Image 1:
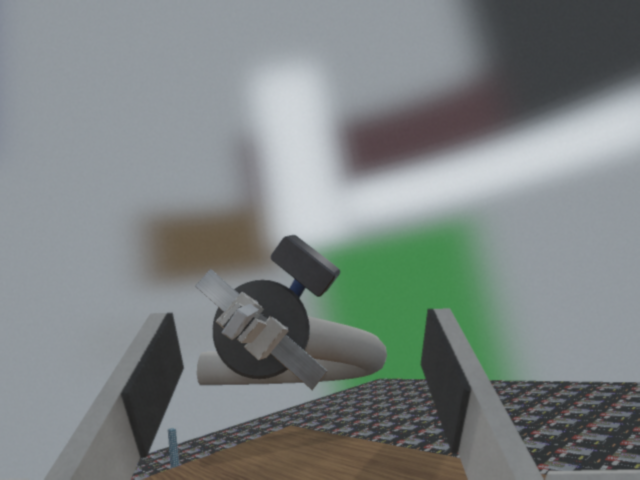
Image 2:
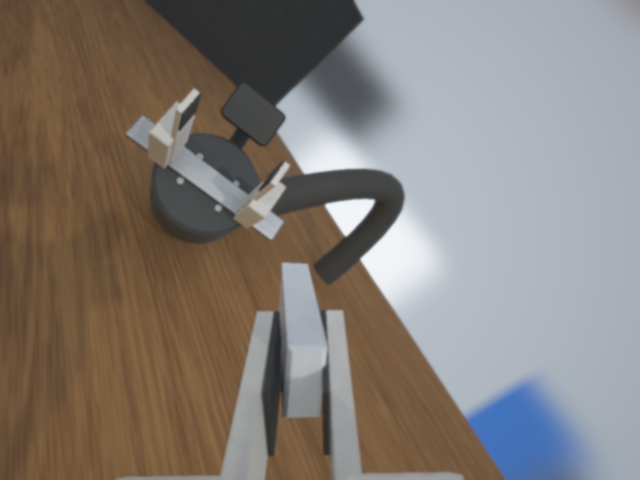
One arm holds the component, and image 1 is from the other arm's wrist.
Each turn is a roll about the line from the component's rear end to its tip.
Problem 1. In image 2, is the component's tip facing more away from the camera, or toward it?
Away
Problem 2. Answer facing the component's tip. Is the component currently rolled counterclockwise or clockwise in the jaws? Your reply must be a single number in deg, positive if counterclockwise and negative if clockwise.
6.0
